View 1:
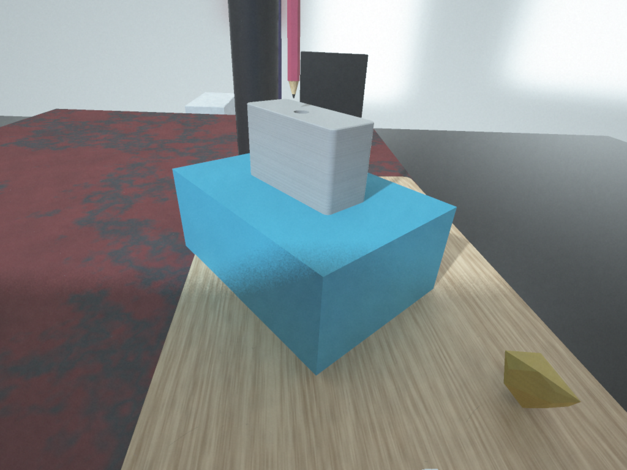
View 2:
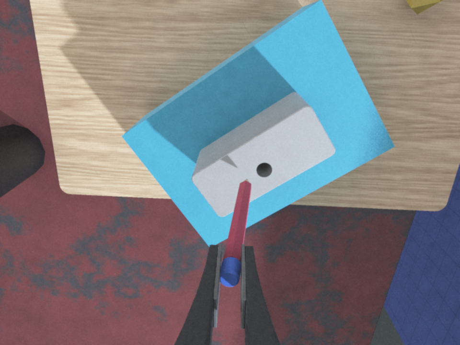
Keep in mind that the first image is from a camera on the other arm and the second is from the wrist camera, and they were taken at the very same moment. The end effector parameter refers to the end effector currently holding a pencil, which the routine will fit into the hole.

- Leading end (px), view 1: (293, 98)
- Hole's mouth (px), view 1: (301, 111)
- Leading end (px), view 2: (246, 179)
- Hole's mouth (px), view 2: (264, 170)
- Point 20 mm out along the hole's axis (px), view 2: (266, 180)
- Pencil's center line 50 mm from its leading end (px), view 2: (241, 210)
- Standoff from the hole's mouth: 7.7 mm
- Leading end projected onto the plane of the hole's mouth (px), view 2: (246, 175)
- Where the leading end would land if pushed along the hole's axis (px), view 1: (293, 108)
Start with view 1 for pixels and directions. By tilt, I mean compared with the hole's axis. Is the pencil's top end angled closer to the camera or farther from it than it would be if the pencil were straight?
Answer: It's angled farther from the camera.
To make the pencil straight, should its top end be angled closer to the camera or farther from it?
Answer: It should be angled closer to the camera.
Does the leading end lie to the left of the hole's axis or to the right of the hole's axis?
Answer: Left
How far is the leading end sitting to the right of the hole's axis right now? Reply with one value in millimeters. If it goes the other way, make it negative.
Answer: -6.3
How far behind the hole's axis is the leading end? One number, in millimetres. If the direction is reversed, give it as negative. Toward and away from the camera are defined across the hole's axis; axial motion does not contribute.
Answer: 13.2
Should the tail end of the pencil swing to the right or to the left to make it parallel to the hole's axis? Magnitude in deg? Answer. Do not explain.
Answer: Right, 0.7°
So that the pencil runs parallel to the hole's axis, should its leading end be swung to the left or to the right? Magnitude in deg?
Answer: Left, 0.7°
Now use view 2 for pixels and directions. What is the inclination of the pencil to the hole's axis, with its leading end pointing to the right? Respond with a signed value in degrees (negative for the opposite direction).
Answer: 5.3
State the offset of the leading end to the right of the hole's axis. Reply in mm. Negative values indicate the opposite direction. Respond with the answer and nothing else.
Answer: -14.3
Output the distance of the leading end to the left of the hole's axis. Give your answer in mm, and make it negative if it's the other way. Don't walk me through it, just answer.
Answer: 14.3
